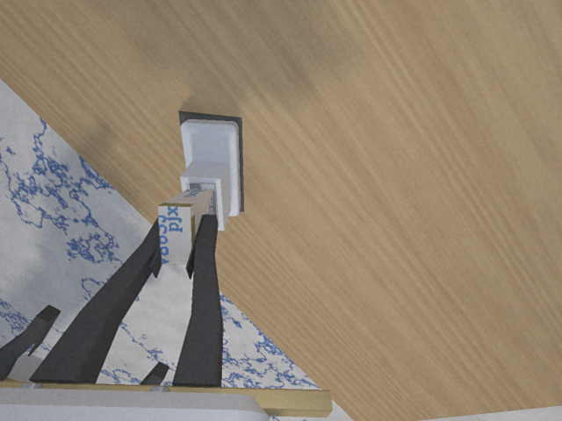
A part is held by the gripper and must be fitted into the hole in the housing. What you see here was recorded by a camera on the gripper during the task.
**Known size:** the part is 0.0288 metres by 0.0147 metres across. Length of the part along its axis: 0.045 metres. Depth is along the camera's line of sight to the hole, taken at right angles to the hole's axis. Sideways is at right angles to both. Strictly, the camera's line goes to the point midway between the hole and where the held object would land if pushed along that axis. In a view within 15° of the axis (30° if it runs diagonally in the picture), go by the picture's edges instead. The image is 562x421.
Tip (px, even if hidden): [201, 211]
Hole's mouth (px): [203, 205]
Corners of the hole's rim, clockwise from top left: [188, 184], [213, 185], [216, 225], [193, 224]
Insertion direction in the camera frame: [0.00, -0.51, 0.86]
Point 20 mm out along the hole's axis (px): [194, 222]
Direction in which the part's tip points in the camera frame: [-0.02, -0.25, 0.97]
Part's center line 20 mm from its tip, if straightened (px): [192, 230]
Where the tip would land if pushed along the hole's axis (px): [203, 206]
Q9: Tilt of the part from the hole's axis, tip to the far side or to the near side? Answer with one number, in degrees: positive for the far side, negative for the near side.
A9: 14
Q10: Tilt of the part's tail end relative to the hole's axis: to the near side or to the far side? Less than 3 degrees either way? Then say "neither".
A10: Near side
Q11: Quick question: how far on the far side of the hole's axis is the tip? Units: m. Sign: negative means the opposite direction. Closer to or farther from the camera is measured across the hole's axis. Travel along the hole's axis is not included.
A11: 0.001
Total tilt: 16 degrees
